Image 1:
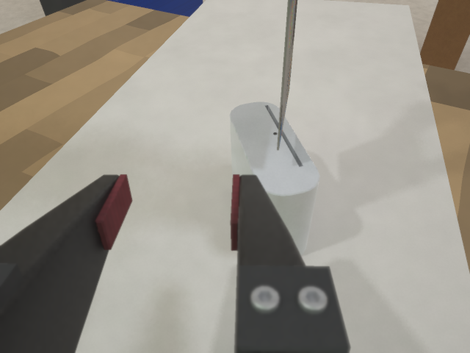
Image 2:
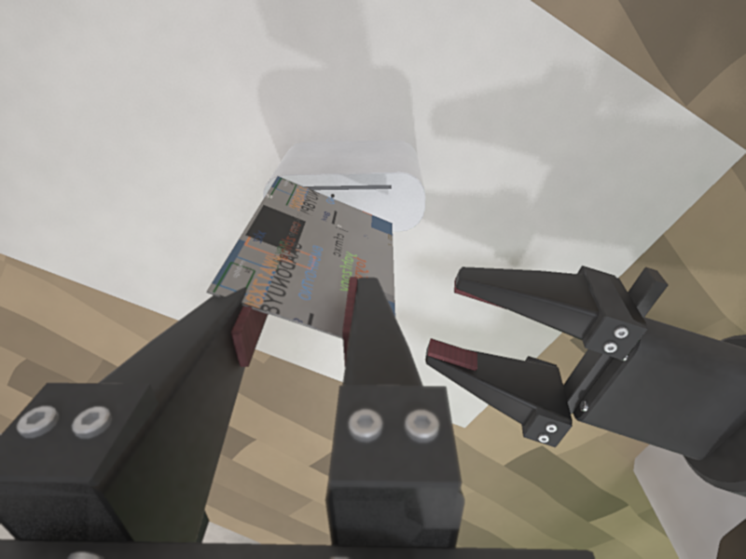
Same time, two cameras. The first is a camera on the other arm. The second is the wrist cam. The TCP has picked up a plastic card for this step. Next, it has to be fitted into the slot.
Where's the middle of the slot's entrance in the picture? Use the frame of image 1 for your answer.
[282, 132]

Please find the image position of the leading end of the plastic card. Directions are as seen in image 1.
[283, 116]

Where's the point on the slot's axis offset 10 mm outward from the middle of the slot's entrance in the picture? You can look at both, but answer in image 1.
[283, 116]

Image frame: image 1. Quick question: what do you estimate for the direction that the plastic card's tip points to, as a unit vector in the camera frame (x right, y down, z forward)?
[0.03, 0.72, 0.69]

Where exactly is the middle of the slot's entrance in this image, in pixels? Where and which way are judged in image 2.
[332, 187]

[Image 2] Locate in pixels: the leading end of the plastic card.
[336, 200]

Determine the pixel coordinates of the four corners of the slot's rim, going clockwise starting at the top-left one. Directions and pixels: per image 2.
[273, 186], [390, 184], [390, 189], [274, 191]

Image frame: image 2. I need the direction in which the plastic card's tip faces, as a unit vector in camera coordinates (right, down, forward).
[0.02, -0.55, 0.83]

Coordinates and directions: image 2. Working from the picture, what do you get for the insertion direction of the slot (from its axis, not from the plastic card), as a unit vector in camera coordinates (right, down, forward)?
[0.02, -0.55, 0.83]

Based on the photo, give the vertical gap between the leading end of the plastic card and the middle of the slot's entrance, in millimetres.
12.6 mm

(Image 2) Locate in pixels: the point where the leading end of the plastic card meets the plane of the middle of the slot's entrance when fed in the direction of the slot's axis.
[339, 190]

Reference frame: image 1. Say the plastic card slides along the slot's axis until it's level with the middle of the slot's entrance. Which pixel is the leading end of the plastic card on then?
[282, 136]

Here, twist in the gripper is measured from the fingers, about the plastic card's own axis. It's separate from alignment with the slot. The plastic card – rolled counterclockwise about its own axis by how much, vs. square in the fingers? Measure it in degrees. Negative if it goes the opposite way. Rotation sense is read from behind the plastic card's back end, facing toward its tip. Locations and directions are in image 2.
-24.4

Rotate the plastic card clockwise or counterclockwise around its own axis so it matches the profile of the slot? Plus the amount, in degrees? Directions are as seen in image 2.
counterclockwise, 25.1°

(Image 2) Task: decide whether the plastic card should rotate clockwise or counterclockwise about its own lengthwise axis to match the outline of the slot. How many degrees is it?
counterclockwise, 25.1°

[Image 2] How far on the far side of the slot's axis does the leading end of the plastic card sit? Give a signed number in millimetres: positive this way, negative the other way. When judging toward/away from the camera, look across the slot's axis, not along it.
0.0

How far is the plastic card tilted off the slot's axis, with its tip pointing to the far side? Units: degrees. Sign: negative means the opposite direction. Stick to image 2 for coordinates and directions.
0.0
